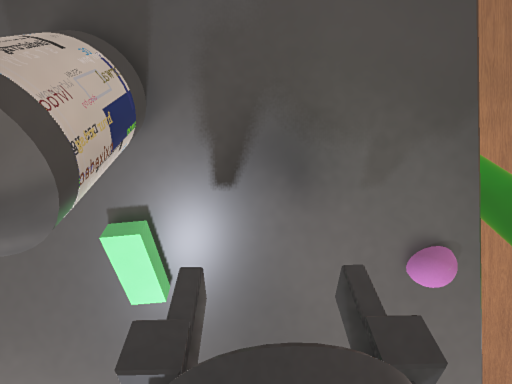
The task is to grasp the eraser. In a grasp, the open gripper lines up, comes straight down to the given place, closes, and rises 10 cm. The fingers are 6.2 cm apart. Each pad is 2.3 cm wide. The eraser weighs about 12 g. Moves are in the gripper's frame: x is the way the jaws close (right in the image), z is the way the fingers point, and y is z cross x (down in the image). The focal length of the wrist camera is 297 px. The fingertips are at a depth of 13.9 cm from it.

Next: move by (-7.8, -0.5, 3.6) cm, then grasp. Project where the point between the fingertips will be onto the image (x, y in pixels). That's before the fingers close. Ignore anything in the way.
(127, 227)

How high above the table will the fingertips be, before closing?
0.5 cm

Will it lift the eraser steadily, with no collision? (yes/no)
yes

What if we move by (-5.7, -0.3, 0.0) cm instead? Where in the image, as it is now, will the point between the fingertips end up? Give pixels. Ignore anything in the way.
(146, 279)

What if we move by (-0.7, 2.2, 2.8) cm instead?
(254, 271)
